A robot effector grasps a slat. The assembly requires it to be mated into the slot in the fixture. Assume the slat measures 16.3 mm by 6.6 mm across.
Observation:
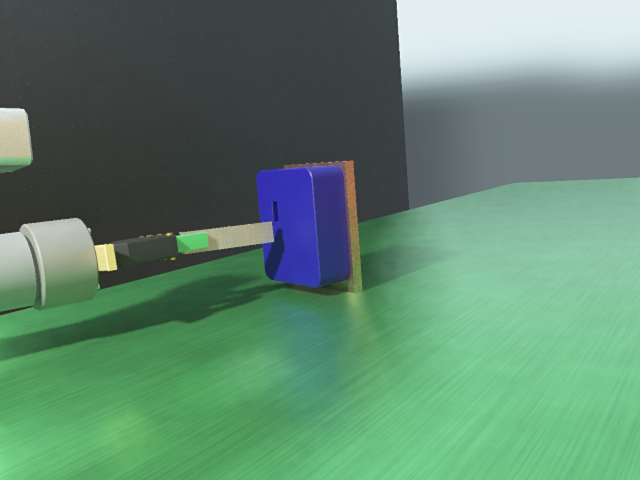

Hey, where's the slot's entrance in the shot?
(275,211)
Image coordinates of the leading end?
(271,231)
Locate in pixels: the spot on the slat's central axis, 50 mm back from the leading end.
(212,239)
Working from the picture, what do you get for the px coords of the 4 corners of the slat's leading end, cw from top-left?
(268,221), (271,221), (274,241), (271,241)
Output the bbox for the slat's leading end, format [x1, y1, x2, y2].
[268, 221, 274, 241]
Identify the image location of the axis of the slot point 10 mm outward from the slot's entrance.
(265,213)
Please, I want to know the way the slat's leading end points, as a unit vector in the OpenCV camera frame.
[0.87, -0.12, 0.48]
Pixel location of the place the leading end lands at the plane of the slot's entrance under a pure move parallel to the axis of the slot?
(282,229)
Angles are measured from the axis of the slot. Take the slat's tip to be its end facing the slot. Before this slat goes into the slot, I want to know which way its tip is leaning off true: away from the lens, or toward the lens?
Toward the lens
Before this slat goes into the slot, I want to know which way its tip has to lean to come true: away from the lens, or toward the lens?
Away from the lens
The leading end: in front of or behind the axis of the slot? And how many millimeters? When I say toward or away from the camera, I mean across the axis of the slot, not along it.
in front, 7 mm
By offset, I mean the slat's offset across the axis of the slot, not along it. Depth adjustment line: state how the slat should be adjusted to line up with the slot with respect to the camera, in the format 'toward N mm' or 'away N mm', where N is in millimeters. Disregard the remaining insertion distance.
away 7 mm
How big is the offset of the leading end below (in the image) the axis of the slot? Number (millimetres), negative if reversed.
15
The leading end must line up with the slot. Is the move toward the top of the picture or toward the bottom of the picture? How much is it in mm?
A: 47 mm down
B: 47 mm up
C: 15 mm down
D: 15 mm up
D
